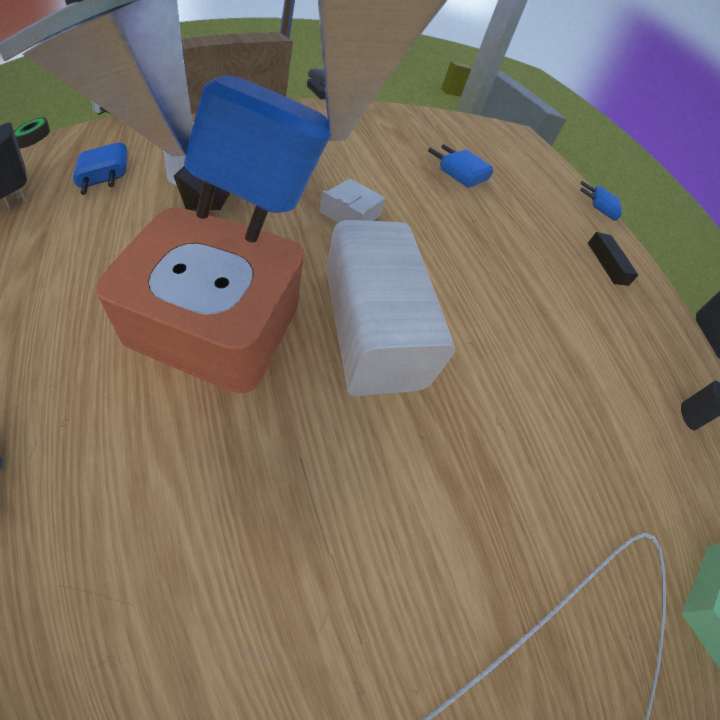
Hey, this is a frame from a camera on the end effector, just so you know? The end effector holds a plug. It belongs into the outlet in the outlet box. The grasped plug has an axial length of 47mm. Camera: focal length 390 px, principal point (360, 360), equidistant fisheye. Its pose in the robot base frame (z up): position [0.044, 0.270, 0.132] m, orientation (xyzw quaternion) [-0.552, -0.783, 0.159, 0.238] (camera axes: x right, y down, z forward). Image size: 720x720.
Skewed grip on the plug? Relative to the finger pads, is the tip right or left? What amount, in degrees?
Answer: 26° left
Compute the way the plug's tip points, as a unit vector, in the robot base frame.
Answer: [0.13, -0.23, -0.96]
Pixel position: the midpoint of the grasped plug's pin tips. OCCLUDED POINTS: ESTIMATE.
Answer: (226, 227)
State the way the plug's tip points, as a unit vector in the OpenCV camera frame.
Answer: [-0.45, 0.51, 0.73]
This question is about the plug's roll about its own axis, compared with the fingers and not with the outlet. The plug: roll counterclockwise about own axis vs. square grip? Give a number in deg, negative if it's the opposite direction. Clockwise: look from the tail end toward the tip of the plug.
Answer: -13
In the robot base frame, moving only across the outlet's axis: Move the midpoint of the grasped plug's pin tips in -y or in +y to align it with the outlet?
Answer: -y
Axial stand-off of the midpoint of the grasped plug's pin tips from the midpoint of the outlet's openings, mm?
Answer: 22.8 mm
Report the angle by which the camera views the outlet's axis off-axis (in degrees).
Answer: 44
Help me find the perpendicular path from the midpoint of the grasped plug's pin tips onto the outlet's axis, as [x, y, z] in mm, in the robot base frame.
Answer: [5.1, -10.0, 0.0]
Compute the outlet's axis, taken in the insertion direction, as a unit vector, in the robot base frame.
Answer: [0.00, 0.00, -1.00]
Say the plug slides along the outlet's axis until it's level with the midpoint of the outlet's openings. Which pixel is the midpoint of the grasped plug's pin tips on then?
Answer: (229, 273)
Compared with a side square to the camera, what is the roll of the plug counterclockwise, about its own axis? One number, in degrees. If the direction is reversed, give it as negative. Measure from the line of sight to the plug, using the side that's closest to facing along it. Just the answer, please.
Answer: -17
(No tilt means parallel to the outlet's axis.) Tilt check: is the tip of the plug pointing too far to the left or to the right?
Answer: left
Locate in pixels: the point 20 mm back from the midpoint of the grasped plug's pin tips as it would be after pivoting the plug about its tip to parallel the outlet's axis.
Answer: (223, 177)
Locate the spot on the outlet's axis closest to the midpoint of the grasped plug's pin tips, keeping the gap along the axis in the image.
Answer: (192, 229)
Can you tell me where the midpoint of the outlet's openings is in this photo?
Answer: (200, 275)
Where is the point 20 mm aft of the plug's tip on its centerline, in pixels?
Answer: (241, 178)
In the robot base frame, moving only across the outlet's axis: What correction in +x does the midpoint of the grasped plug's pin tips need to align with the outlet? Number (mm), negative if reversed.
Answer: 5.1
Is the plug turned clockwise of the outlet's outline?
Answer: No.
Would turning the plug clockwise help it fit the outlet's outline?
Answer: Yes.
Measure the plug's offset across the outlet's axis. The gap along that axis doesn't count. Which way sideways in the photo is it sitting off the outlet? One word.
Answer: right
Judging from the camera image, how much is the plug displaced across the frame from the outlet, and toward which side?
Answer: 11.1 mm toward the right
